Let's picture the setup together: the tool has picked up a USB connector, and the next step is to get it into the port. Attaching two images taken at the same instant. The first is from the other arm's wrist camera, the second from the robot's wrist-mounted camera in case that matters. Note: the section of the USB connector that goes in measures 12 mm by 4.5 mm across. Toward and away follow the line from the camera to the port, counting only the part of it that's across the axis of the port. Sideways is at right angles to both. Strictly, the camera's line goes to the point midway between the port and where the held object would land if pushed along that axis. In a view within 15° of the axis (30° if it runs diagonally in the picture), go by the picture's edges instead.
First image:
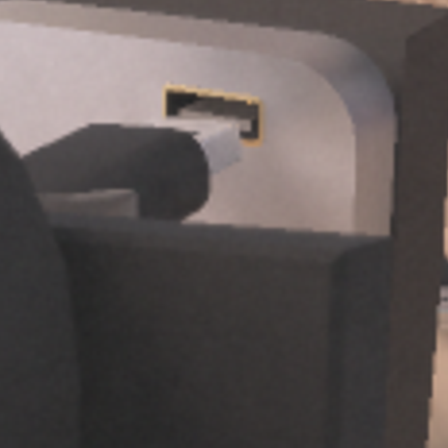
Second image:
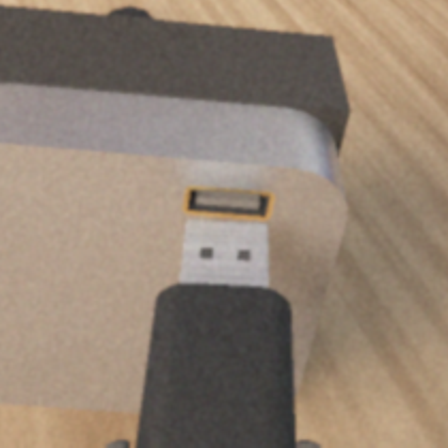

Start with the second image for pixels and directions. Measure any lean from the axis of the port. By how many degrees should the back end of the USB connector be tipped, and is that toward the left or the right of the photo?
3°, toward the right.

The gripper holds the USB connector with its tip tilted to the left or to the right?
The tip is tilted to the right.

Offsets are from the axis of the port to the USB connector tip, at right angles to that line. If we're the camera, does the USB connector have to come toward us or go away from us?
toward us

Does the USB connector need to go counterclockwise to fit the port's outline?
No

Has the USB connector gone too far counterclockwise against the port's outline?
Yes

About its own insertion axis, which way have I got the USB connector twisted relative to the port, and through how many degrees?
Counterclockwise, through 6 degrees.
